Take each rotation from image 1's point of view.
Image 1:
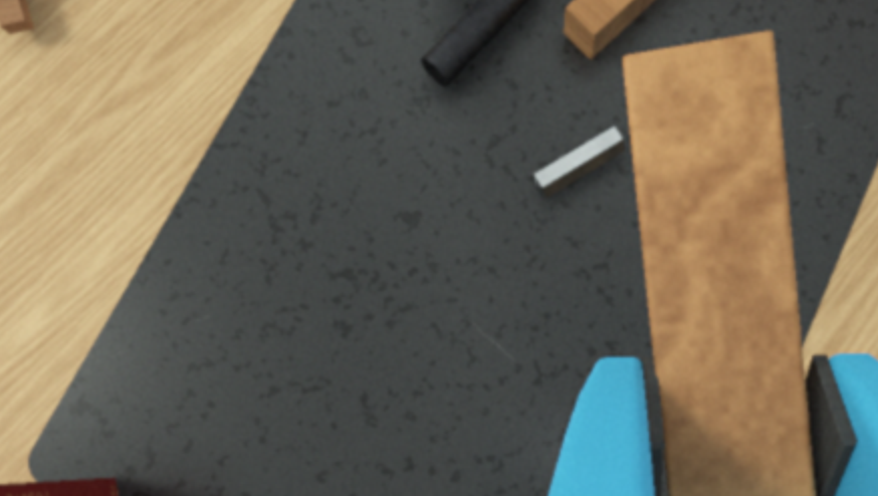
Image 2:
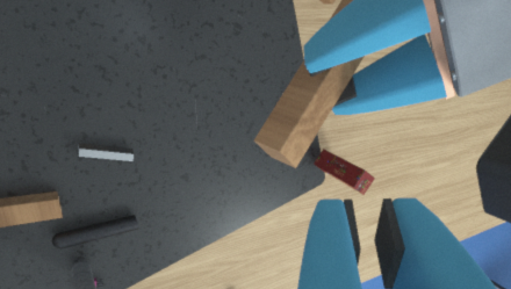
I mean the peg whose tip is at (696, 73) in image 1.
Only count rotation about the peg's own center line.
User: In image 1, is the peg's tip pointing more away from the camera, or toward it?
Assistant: Away
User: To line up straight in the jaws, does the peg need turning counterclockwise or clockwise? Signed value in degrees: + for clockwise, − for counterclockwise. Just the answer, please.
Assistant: 7.3
